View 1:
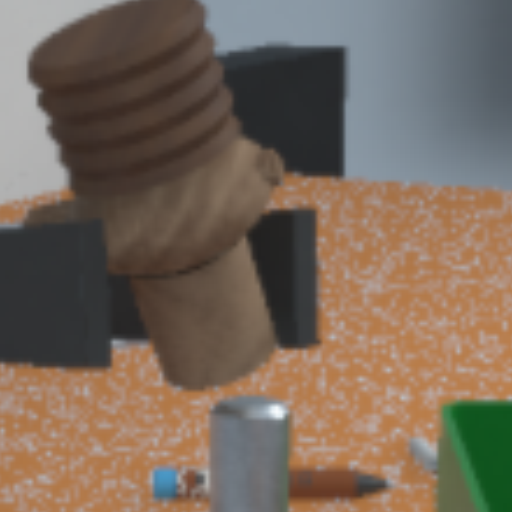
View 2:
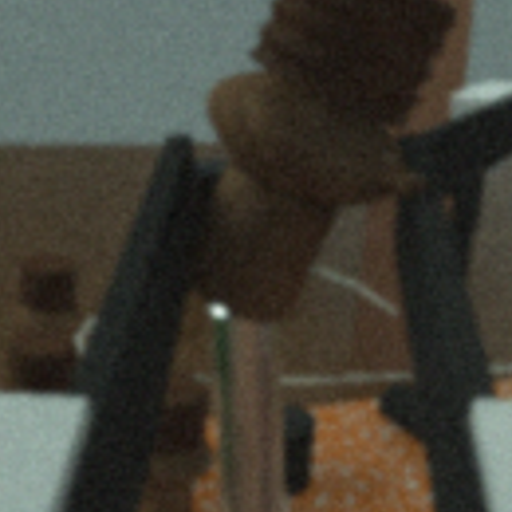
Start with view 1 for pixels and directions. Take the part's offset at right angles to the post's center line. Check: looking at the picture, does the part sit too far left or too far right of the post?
Too far left
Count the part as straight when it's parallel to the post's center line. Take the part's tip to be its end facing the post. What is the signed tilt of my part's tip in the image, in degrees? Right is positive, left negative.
17°
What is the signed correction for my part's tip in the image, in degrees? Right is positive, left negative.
-17°
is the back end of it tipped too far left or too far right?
left
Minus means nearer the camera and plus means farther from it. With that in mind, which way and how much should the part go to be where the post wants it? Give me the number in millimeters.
-8 mm
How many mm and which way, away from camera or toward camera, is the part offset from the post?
8 mm away from the camera.
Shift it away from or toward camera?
Toward
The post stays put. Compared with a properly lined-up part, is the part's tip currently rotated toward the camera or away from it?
The tip is rotated 19° away from the camera.
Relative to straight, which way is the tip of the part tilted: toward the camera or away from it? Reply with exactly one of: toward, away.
away
